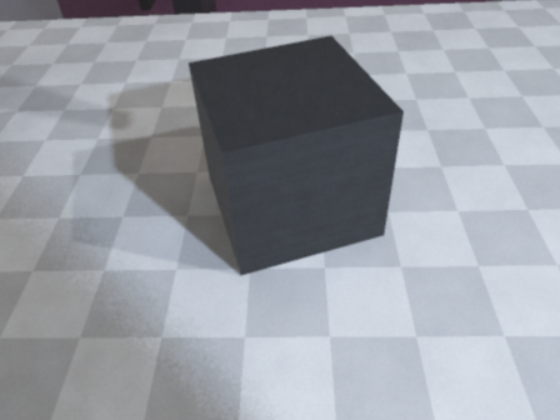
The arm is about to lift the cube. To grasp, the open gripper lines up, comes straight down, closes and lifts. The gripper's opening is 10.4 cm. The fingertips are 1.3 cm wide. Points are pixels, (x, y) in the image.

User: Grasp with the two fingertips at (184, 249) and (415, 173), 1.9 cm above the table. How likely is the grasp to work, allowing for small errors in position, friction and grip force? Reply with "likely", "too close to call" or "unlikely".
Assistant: likely
